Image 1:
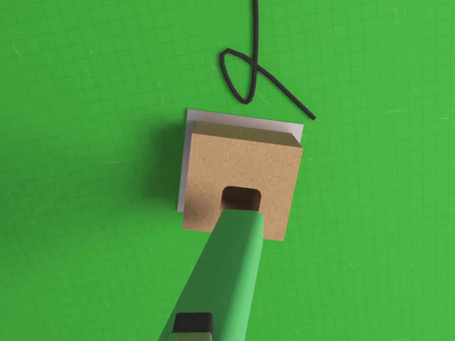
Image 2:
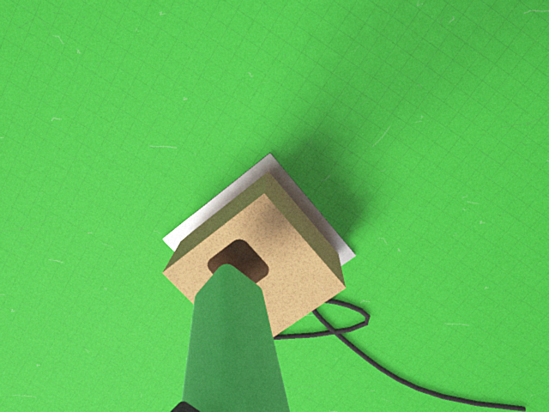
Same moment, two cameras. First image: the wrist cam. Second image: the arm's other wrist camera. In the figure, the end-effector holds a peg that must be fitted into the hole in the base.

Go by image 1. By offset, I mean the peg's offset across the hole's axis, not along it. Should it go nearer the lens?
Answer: Yes
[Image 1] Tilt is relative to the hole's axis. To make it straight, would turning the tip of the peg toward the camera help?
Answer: Yes
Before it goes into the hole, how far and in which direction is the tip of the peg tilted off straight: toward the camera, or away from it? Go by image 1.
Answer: 2.8° away from the camera
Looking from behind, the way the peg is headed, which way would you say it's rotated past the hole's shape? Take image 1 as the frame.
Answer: Counterclockwise.
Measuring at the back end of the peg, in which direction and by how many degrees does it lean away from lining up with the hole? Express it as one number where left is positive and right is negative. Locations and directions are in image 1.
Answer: +10.8°
